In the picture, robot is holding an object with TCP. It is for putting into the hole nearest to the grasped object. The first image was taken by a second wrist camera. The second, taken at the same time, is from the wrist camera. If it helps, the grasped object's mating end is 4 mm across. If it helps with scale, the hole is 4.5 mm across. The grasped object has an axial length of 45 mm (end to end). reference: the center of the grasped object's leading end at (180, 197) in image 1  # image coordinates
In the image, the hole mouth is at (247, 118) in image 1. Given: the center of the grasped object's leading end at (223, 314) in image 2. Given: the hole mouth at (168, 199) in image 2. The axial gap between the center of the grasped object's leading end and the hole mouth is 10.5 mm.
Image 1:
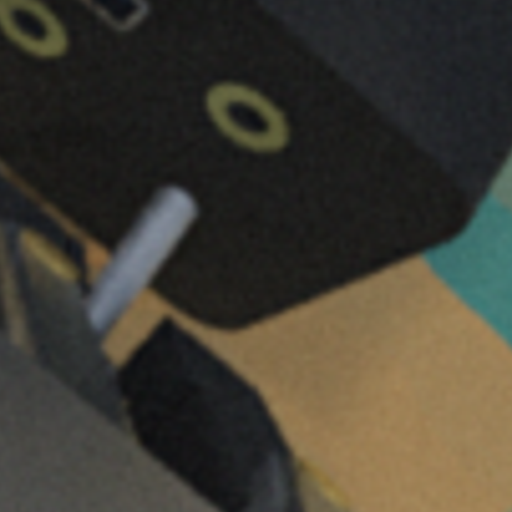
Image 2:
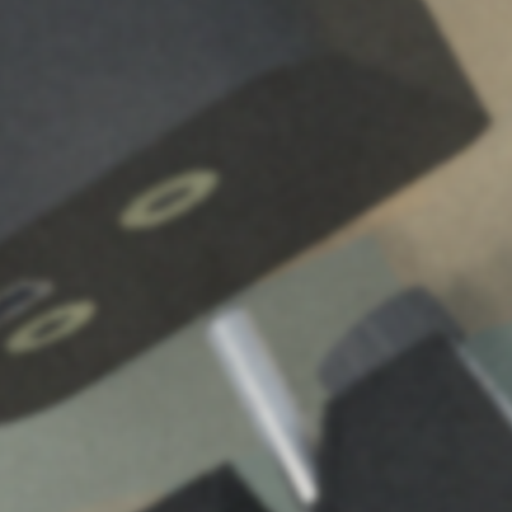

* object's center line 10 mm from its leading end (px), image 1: (121, 279)
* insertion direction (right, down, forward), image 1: [0.54, -0.74, 0.40]
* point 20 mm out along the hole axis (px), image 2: (278, 413)
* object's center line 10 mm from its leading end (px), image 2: (280, 422)
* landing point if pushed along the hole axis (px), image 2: (166, 204)
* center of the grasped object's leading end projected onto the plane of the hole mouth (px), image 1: (237, 116)
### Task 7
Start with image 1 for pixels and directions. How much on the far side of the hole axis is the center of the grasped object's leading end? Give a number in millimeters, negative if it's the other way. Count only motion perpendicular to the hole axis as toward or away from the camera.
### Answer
1
